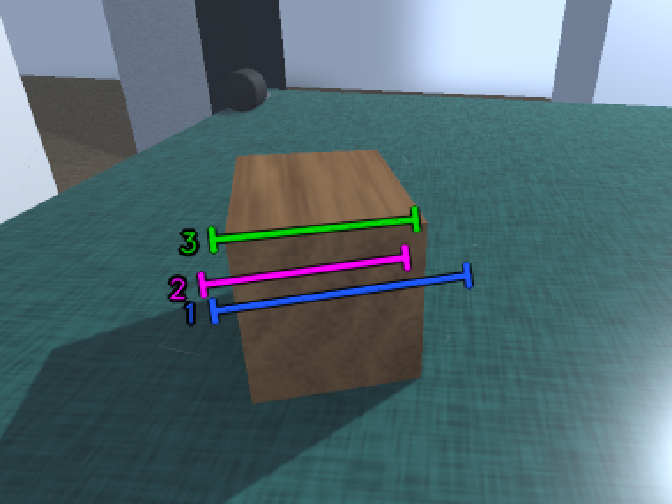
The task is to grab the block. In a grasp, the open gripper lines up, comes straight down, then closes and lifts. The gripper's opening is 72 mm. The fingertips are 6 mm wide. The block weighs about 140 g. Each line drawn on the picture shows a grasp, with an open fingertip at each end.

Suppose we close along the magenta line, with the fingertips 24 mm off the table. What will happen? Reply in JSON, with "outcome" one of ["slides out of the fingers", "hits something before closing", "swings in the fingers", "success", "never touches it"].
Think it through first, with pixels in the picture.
Open fingertips: (202, 284) and (406, 257)
Way in: clear.
The fingers overlap it by 32 mm from their tips.
Width at the pads: 54 mm
Once gripped, the pads press on it head-on.
Weight: about 140 g
Center of mass: (323, 259), 1 mm horizontally from the middle of where it's gripped
The pads can hold that.
Answer: {"outcome": "success"}
